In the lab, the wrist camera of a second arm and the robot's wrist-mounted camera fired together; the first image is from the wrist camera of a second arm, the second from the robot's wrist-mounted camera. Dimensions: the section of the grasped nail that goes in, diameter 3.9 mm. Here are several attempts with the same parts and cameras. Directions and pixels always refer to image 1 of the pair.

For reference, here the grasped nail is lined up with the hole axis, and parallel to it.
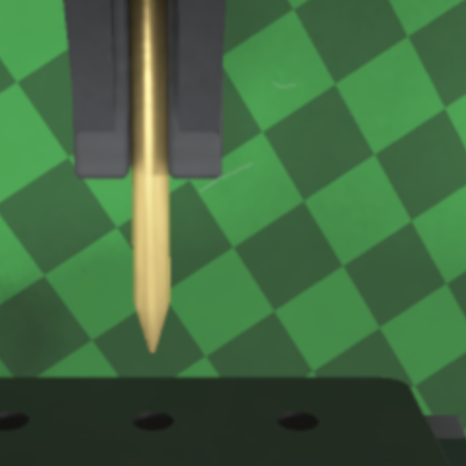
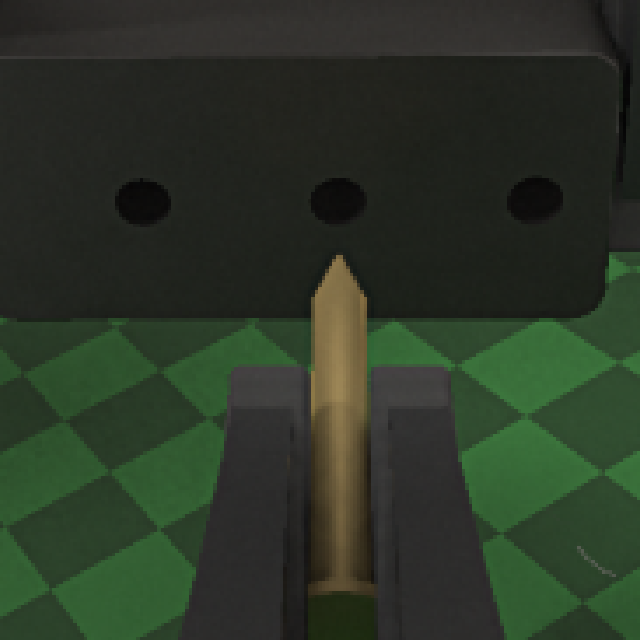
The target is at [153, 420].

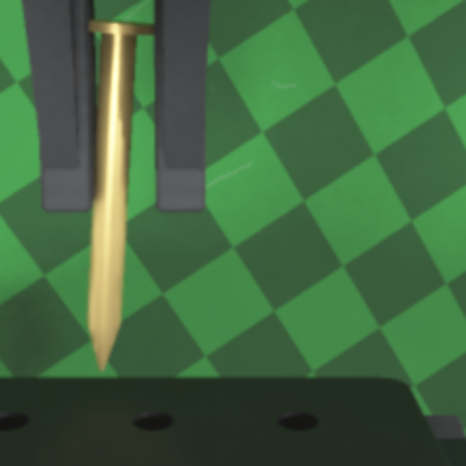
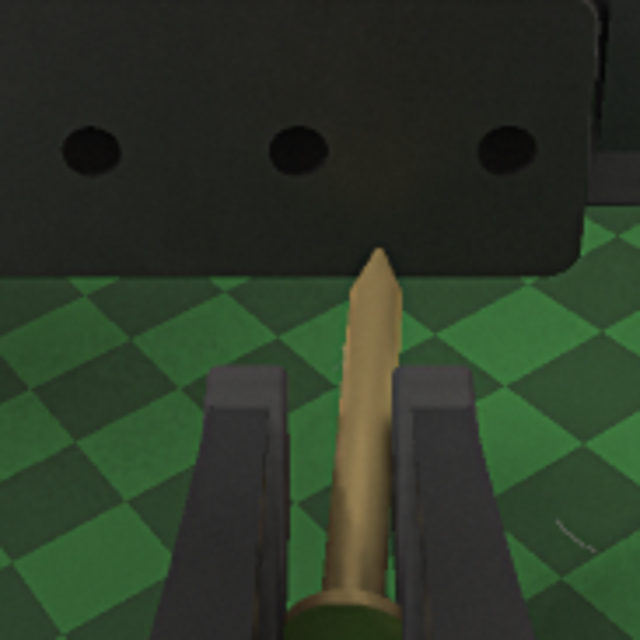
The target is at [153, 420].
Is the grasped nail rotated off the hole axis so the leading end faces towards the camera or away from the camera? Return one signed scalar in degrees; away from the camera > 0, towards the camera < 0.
-1

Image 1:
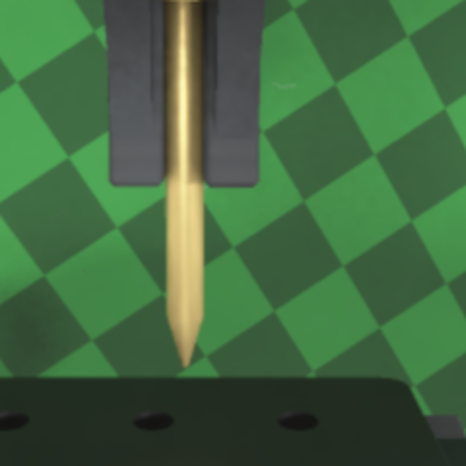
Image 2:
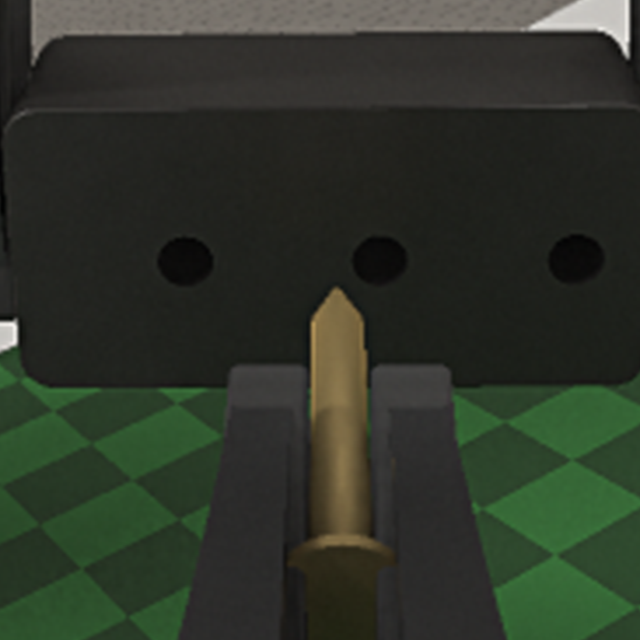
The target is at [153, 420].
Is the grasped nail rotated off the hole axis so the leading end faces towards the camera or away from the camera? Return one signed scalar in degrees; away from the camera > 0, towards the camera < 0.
0

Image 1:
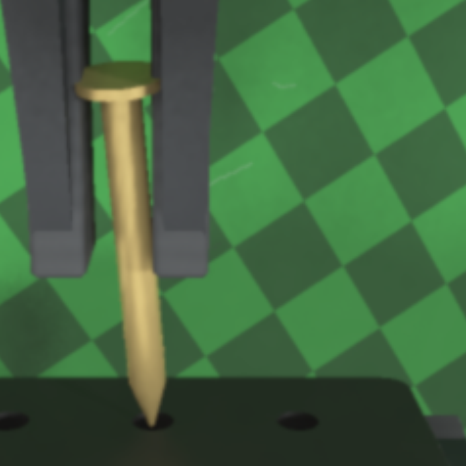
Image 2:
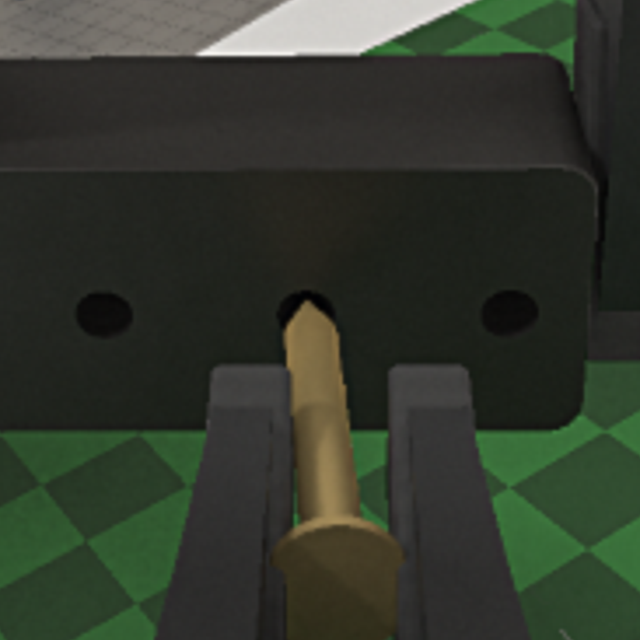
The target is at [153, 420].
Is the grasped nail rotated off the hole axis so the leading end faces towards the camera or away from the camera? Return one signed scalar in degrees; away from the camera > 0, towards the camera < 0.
11
